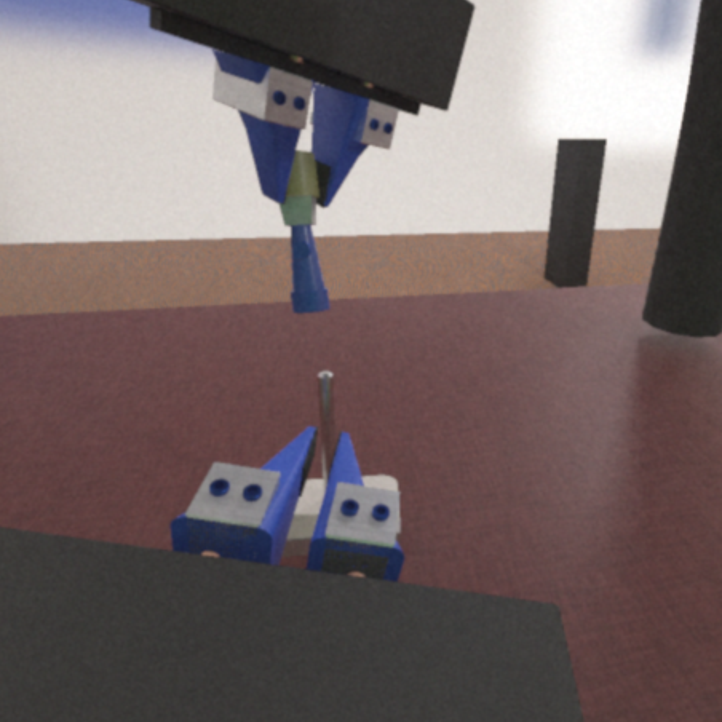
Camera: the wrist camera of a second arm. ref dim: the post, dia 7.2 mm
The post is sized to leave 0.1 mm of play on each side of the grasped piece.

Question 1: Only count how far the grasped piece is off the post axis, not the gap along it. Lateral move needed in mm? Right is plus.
4 mm
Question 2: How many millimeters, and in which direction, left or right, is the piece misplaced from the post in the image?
4 mm, left
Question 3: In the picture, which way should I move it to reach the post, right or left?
right
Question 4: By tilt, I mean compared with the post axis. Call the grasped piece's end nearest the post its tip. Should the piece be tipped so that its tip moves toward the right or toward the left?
Its tip should move toward the left.
